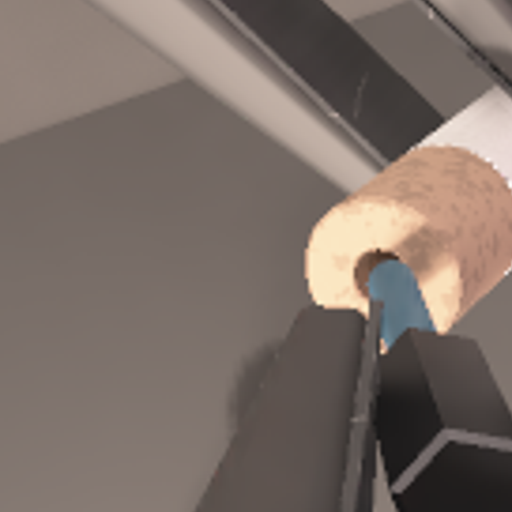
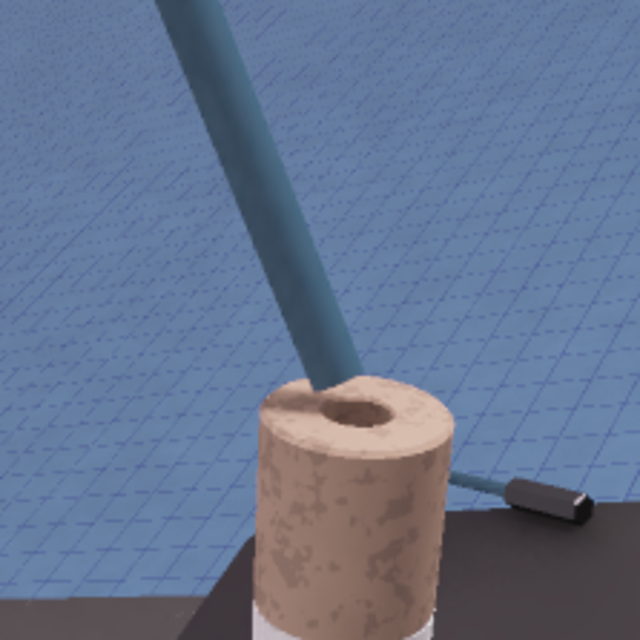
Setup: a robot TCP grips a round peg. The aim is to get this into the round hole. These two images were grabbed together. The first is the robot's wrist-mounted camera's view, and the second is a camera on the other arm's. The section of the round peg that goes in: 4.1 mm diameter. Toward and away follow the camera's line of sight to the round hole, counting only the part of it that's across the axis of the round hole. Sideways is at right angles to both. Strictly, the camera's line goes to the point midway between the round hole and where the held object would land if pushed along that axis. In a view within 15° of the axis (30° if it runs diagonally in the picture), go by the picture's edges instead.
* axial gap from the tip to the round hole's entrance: 1.8 mm
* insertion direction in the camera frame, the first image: [0.31, -0.40, 0.86]
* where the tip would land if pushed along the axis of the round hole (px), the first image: (400, 276)
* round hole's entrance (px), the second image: (357, 411)
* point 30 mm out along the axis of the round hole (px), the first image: (219, 418)
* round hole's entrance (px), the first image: (380, 278)
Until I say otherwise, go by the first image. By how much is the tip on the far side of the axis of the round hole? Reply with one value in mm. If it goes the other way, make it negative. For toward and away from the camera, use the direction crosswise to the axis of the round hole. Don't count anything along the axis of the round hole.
-1.6
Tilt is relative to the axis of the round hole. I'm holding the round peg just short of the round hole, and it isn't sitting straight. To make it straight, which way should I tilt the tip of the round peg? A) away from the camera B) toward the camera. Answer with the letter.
B
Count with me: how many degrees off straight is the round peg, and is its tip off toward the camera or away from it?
27 degrees, away from the camera.
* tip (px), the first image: (391, 284)
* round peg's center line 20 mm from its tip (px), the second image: (228, 105)
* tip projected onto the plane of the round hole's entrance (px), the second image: (337, 404)
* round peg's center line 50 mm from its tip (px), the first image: (445, 435)
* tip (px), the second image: (338, 381)
